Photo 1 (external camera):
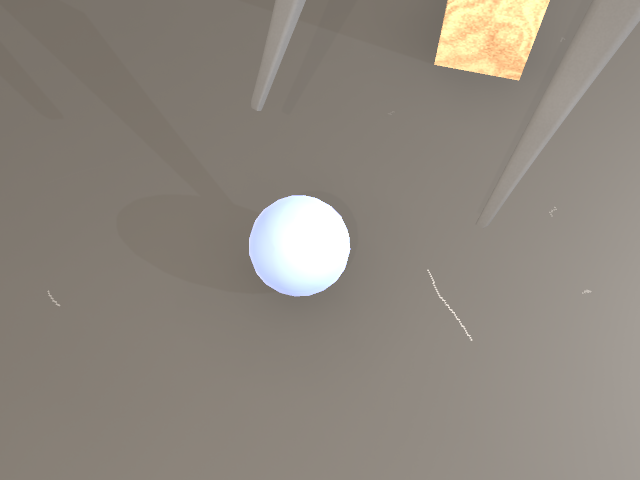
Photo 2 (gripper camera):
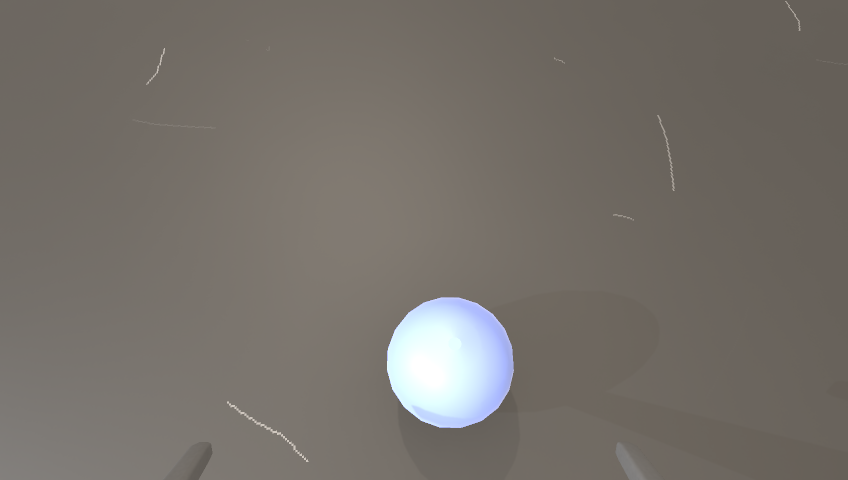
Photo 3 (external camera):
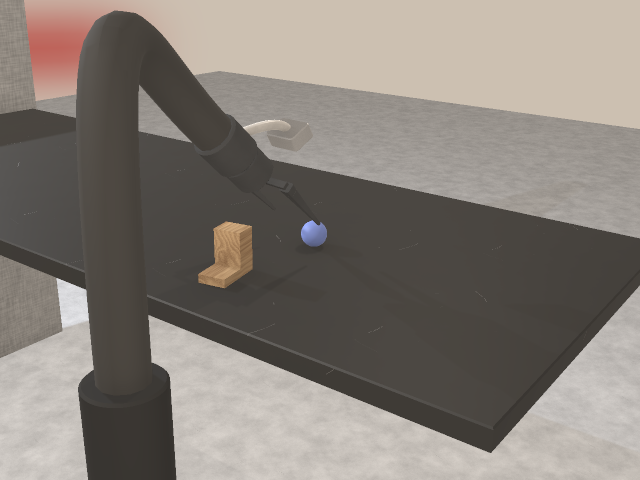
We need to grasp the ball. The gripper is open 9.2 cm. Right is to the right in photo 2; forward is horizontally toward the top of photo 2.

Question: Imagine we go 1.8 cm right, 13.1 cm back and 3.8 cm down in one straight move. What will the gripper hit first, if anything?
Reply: Nothing
